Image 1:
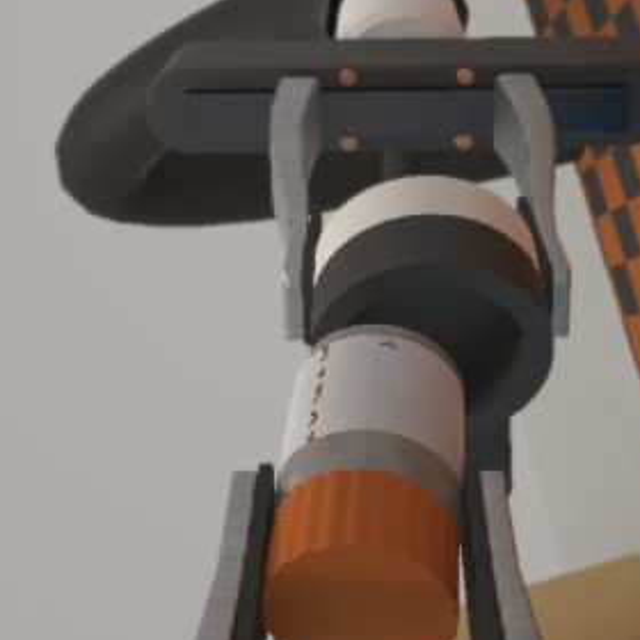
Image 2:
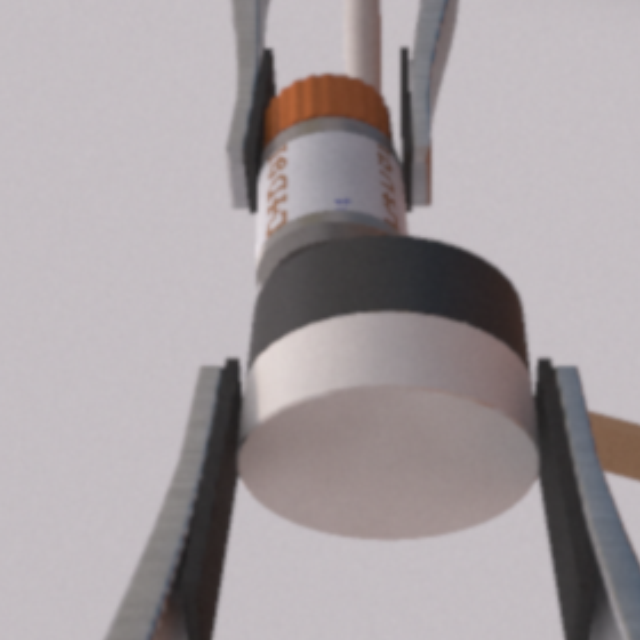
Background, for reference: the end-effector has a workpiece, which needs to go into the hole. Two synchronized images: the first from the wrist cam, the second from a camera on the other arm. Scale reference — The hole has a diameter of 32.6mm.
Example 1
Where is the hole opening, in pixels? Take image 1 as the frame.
[431, 356]
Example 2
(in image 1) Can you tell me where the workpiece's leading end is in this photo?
[380, 381]
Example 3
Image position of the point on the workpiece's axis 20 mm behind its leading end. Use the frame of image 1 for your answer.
[371, 479]
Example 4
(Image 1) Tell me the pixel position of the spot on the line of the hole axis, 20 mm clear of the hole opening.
[438, 452]
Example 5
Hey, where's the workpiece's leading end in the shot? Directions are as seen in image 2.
[335, 286]
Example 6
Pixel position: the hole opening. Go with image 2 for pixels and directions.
[388, 321]
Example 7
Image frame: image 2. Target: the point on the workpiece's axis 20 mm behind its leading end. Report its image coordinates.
[331, 200]
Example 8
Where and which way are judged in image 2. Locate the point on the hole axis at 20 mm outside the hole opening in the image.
[388, 220]
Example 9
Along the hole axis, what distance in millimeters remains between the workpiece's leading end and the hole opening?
11 mm
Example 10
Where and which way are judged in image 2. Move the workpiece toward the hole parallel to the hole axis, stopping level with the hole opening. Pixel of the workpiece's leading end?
[332, 341]
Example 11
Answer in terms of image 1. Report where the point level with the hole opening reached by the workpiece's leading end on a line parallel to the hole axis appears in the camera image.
[379, 334]
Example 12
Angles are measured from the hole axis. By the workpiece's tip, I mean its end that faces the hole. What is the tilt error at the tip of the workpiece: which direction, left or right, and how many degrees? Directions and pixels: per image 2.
Right, 4°
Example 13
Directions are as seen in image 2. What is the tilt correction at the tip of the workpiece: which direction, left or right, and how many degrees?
Left, 4°
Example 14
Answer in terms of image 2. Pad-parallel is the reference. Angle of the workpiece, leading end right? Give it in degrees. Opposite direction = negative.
4
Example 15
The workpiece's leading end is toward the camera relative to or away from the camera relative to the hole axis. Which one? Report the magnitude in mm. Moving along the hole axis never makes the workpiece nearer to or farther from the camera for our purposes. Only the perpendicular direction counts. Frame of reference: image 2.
6 mm away
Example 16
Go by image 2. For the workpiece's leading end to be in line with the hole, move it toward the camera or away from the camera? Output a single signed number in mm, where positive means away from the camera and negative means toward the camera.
-6
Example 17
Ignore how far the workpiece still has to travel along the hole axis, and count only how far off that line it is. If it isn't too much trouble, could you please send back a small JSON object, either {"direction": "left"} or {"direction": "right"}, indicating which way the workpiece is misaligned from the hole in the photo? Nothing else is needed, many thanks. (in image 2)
{"direction": "left"}
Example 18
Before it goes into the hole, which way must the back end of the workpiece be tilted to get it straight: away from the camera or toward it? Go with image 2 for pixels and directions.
The back end must be tilted 5° toward the camera.
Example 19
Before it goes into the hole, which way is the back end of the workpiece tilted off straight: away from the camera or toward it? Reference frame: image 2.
The back end is tilted 5° away from the camera.
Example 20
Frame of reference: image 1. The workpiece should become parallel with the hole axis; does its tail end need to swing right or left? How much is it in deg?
4 degrees right
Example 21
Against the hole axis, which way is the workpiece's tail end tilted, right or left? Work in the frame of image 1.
Left
